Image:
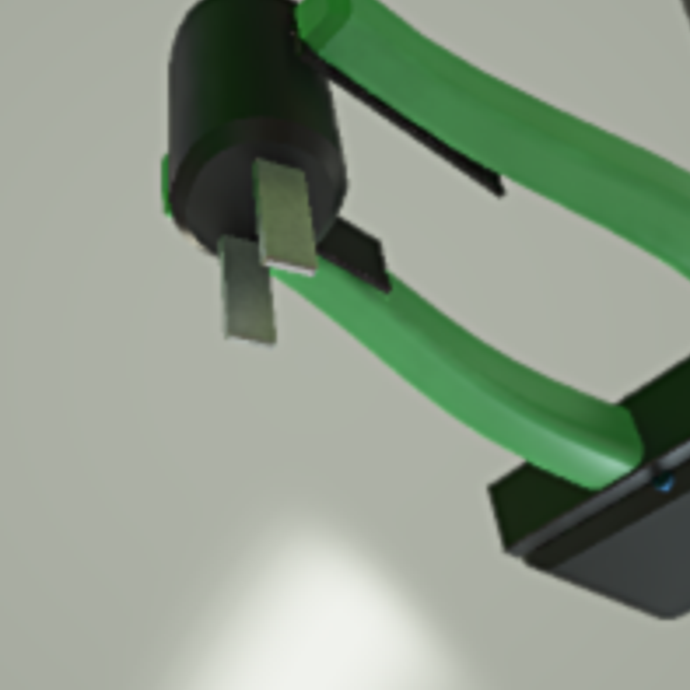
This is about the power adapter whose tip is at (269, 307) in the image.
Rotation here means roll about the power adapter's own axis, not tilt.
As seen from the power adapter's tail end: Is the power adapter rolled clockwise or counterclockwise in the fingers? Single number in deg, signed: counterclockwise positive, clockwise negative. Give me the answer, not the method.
-18
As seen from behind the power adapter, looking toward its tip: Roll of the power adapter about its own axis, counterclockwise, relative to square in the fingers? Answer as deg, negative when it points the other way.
-18
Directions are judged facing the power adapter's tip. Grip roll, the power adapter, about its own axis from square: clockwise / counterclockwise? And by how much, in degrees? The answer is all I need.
counterclockwise, 18°
